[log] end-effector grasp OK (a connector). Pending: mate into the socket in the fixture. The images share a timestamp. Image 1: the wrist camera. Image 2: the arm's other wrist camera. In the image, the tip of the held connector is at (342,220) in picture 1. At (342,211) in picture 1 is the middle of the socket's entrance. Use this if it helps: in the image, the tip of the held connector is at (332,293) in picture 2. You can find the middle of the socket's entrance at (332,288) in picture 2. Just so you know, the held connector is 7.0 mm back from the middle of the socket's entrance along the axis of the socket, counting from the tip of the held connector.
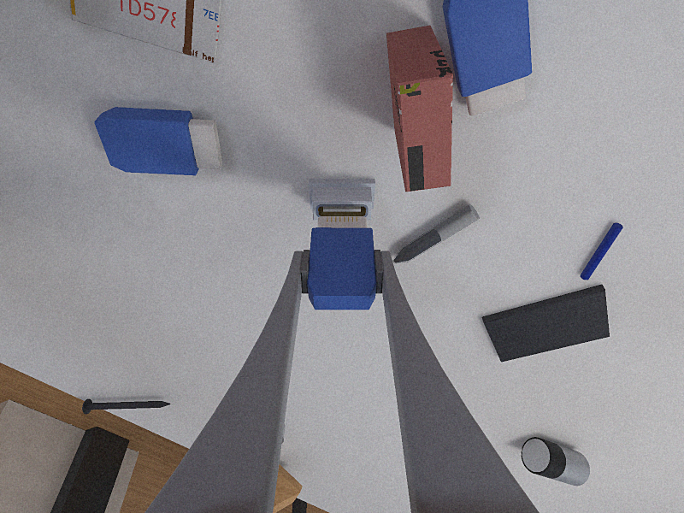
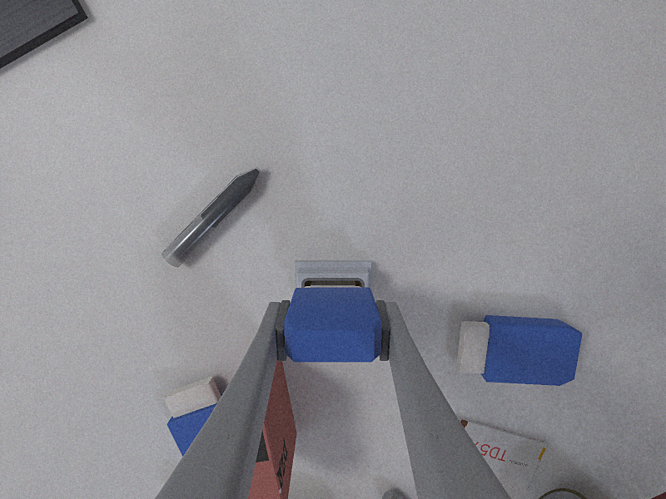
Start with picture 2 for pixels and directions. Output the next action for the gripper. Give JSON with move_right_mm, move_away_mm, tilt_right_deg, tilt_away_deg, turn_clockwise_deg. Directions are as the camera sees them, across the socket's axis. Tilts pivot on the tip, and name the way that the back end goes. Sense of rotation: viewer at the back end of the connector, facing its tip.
{"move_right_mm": 0.0, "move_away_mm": -0.1, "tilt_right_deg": 0, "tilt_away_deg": 0, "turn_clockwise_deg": 0}
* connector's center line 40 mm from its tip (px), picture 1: (341,288)
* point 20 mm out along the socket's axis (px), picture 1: (342,240)
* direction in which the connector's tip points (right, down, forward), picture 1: [0.00, -0.71, 0.71]
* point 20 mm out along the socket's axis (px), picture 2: (332,304)
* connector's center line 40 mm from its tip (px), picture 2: (333,335)
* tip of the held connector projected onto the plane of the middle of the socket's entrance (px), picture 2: (332,288)
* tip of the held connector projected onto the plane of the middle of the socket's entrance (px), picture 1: (342,211)
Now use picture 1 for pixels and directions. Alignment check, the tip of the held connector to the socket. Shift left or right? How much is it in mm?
0 mm
